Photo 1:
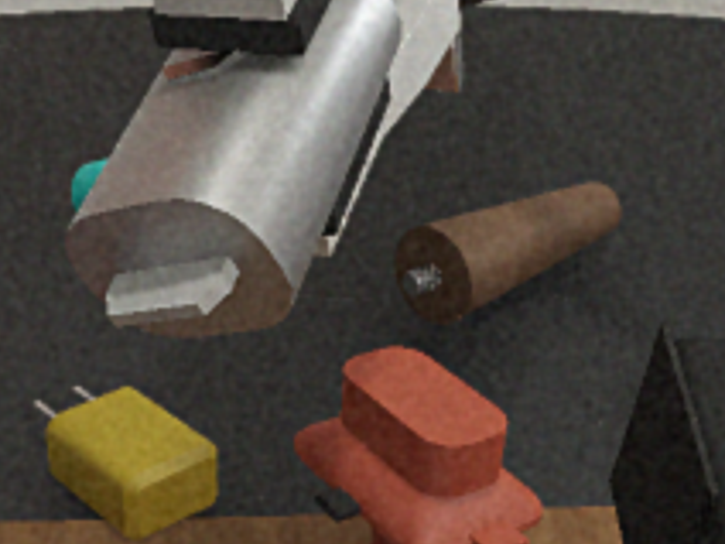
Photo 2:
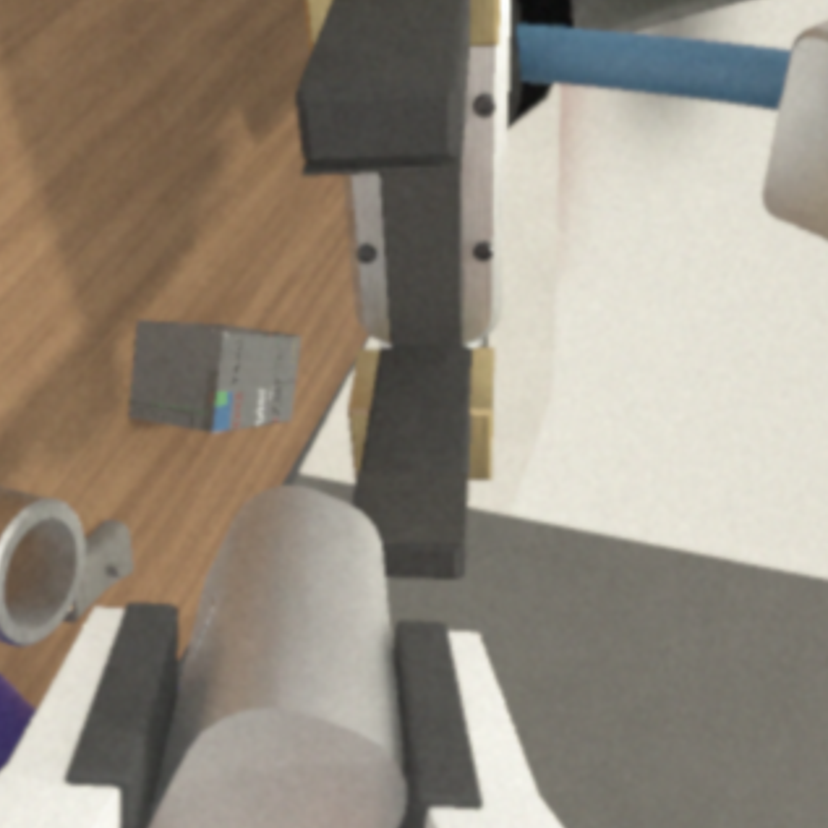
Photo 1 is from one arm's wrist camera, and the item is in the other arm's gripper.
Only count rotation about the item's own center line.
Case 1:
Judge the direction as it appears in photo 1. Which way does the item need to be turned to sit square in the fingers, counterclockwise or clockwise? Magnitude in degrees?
Clockwise, 21°
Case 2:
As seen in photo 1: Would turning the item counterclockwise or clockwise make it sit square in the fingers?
Clockwise
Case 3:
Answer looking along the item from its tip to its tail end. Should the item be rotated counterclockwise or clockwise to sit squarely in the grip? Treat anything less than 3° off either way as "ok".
Clockwise
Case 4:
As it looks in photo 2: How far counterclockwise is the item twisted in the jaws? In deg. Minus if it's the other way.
-21
